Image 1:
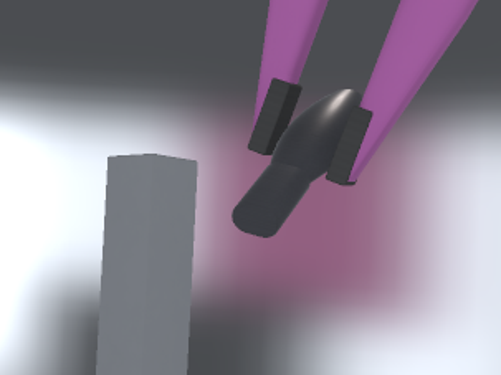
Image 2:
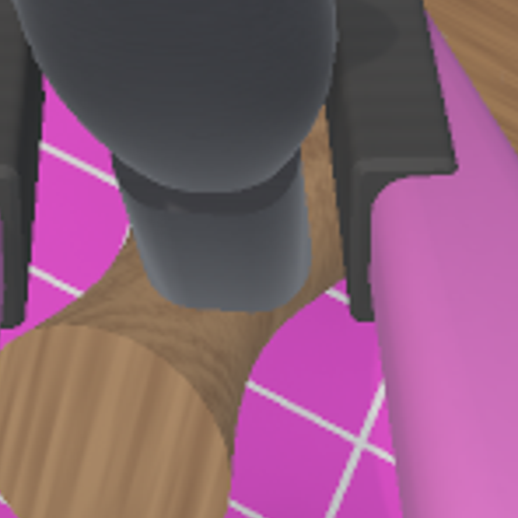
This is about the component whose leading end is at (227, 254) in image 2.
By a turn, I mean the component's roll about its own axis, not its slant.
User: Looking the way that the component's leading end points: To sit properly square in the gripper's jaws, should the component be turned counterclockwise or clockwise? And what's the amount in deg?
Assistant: Counterclockwise, 6°

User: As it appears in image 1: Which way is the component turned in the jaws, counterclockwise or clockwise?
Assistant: Counterclockwise

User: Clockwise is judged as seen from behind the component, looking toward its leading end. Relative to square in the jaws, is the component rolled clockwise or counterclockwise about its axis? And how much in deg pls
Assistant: Clockwise, 6°

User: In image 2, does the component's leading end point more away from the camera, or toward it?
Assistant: Away
